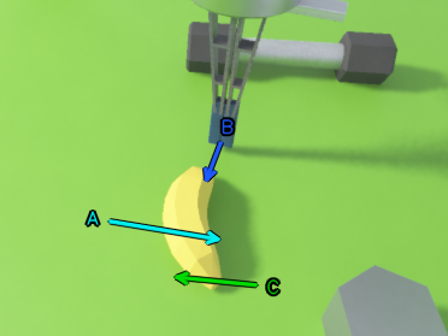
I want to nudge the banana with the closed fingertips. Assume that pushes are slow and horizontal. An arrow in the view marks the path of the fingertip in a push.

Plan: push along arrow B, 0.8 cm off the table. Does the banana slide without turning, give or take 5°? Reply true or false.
true
